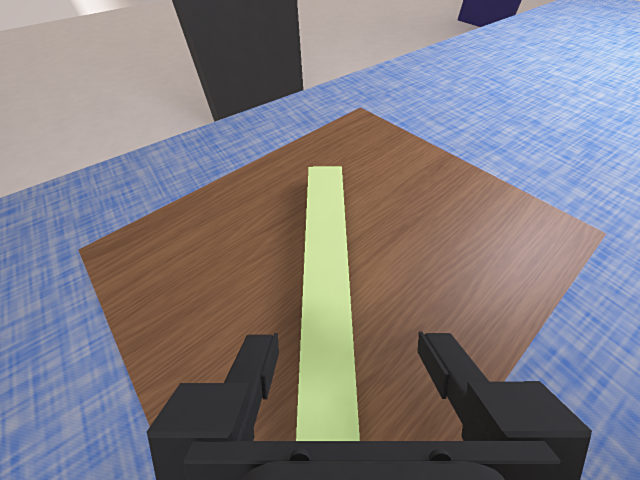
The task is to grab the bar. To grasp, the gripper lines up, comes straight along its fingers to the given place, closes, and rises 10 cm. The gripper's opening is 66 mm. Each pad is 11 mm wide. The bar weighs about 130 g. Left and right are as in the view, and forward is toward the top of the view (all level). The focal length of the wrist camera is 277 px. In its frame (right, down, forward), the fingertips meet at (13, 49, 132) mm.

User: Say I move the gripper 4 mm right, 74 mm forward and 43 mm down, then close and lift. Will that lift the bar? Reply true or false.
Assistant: true

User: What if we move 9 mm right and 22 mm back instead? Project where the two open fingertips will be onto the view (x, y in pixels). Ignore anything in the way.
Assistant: (294, 394) and (449, 393)

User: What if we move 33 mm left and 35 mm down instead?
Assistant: (230, 361) and (344, 360)

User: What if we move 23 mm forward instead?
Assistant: (282, 298) and (408, 297)
